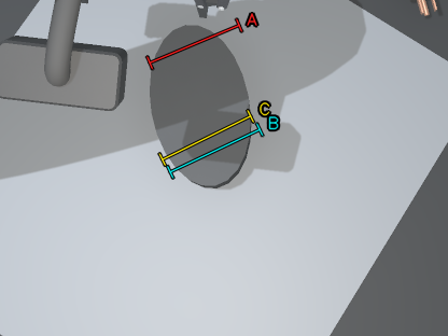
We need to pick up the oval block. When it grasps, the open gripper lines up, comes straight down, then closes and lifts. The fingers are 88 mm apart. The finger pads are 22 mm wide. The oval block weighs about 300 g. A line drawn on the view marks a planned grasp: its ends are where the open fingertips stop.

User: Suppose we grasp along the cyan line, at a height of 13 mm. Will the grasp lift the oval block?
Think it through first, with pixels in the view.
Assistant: Open fingertips: (170, 172) and (259, 129)
Way in: clear.
The fingers overlap it by 21 mm from their tips.
Width at the pads: 78 mm
Once gripped, the pads press on it about 20° from head-on.
Weight: about 300 g
Center of mass: (201, 107), 41 mm horizontally from the middle of where it's gripped
The pads can hold that.
Answer: Yes
